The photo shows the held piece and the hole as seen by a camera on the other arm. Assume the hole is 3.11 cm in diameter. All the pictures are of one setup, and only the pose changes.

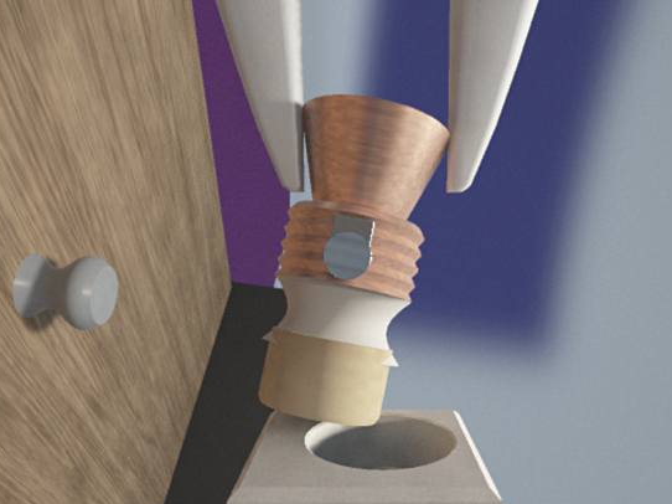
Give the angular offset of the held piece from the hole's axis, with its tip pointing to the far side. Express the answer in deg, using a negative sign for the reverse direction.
-10.1
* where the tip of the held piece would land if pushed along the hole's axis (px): (318, 425)
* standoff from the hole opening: 3.6 mm

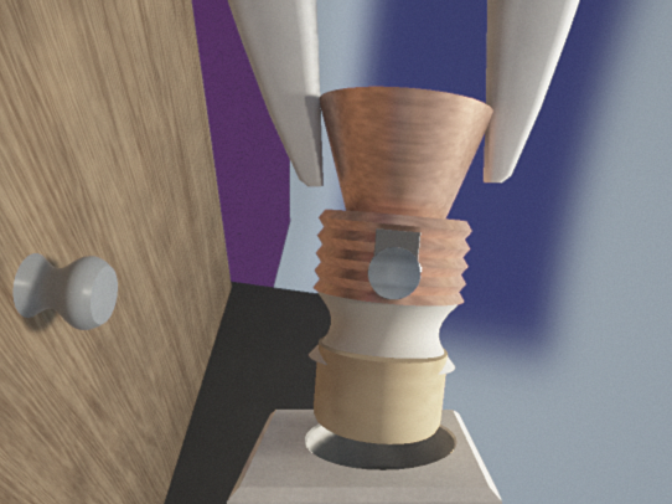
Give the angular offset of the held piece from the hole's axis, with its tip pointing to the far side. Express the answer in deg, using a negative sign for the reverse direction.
0.2
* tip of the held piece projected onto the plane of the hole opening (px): (376, 432)
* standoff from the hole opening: 2.9 mm

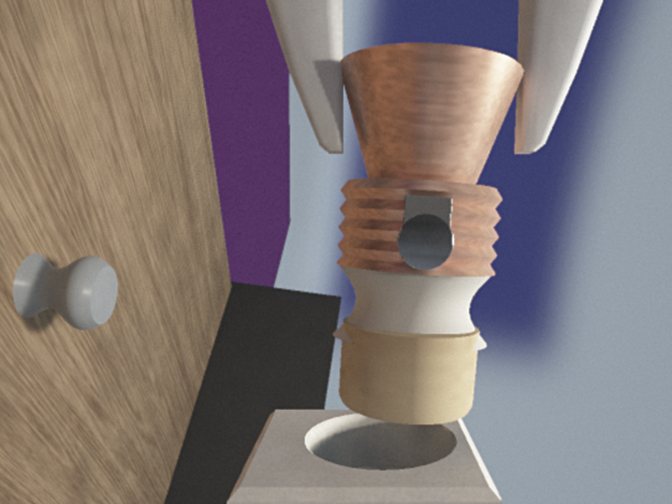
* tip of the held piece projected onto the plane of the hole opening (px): (404, 441)
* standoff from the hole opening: 8.5 mm
